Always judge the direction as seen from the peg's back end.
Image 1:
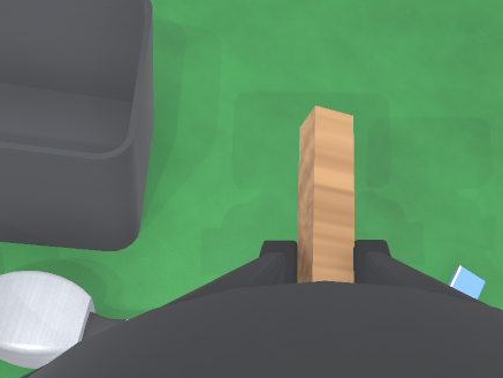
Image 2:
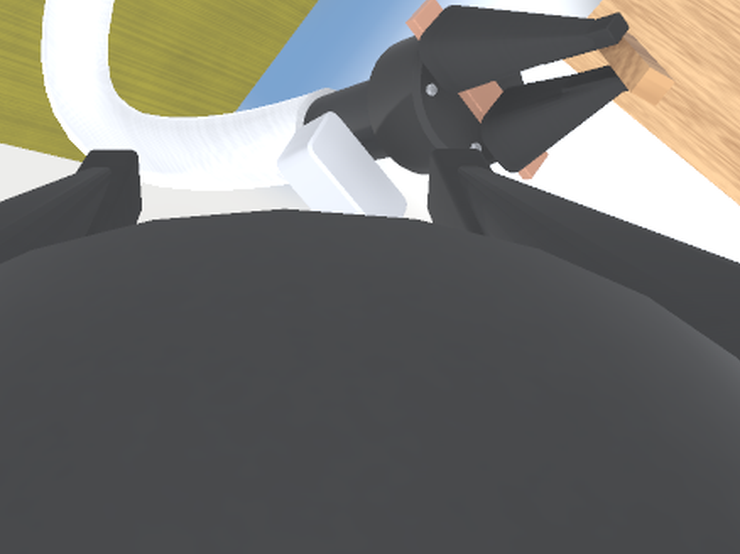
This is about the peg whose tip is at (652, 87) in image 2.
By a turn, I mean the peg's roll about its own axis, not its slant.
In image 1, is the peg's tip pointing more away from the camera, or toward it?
away
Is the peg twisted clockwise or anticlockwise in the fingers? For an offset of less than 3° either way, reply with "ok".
clockwise
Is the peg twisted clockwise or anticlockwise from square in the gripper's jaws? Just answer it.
clockwise
